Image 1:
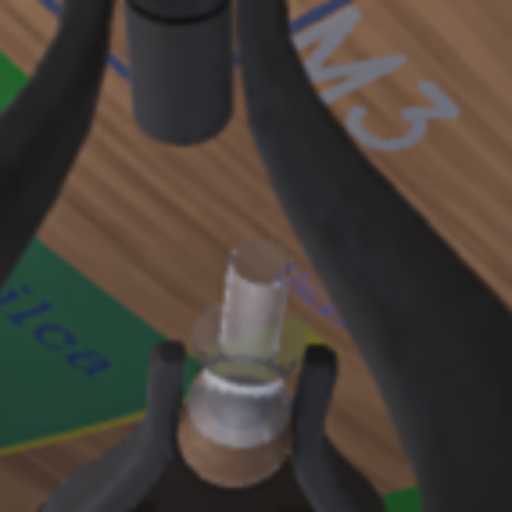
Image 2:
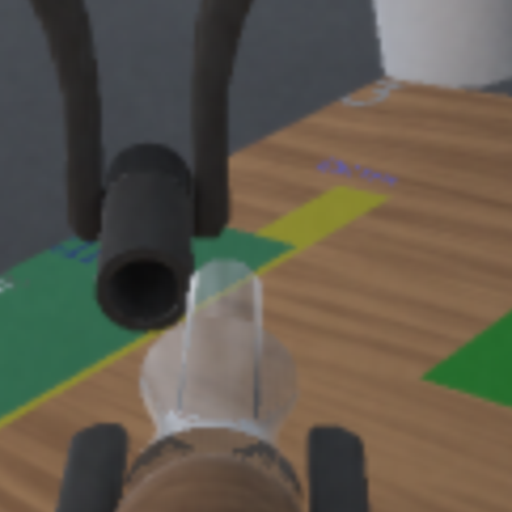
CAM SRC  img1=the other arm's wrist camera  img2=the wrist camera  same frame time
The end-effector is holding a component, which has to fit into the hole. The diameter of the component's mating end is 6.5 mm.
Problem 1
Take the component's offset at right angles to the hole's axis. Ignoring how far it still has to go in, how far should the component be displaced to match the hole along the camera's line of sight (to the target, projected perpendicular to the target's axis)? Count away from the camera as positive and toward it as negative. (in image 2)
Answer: +9.2 mm

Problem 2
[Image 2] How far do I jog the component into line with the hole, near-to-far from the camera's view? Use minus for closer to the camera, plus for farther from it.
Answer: +9.2 mm

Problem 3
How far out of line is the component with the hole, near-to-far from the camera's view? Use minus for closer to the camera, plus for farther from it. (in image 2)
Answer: -9.2 mm

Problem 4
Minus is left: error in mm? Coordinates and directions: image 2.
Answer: 7.8 mm

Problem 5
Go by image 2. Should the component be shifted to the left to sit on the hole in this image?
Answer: Yes

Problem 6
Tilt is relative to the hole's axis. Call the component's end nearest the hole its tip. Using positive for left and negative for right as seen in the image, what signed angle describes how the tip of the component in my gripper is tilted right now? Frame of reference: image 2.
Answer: -3.4°

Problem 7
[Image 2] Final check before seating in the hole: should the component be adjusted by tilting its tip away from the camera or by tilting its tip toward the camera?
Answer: It should be adjusted by tilting its tip 2.4° toward the camera.

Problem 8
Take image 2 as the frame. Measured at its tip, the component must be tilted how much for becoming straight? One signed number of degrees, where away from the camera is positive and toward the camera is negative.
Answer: -2.4°

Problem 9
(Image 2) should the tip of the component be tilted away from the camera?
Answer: no
